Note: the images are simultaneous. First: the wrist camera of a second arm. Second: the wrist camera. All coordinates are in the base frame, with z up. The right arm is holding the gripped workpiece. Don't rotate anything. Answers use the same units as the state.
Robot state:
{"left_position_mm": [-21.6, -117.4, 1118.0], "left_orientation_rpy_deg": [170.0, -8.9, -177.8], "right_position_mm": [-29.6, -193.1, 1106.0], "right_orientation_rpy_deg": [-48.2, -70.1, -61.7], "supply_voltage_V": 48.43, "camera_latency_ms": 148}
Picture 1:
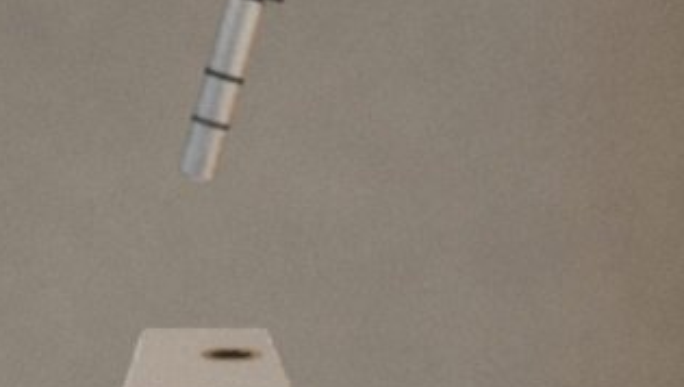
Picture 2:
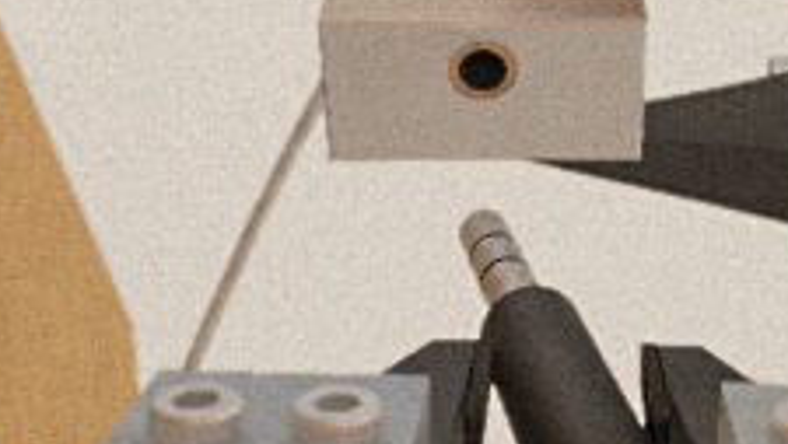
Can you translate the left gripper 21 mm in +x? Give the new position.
[-0.6, -117.4, 1118.0]
